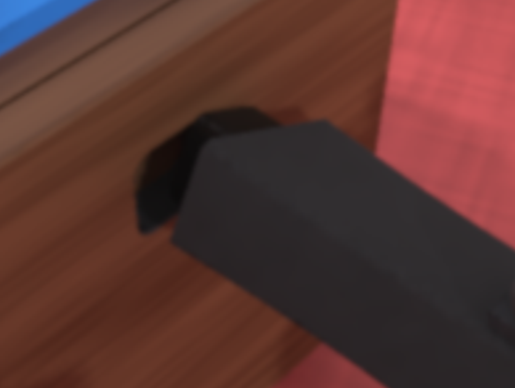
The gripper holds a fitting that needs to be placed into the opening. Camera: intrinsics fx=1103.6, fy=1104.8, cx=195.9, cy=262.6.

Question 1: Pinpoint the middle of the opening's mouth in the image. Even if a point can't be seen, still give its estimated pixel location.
[177, 175]
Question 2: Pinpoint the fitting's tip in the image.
[211, 151]
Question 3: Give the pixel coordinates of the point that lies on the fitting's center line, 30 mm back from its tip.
[433, 301]
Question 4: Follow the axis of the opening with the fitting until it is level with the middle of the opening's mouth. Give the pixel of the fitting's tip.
[210, 150]
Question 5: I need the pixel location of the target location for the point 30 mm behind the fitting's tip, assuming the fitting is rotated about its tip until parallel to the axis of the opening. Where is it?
[433, 301]
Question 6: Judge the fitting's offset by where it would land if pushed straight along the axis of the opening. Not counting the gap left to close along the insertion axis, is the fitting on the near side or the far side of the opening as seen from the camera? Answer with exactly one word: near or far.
far
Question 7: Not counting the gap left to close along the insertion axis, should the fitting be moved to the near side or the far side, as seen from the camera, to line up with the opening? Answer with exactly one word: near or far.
near
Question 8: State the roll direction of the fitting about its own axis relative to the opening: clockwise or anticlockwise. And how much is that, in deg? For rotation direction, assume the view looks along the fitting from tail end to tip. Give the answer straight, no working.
Clockwise, 27°
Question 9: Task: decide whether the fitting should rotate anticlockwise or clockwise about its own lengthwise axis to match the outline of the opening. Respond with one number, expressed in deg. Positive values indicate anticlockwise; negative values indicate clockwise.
27
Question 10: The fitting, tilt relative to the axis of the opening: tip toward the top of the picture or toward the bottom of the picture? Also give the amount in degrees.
0°
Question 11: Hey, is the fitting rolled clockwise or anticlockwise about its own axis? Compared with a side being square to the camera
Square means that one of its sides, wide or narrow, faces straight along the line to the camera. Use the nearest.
Anticlockwise
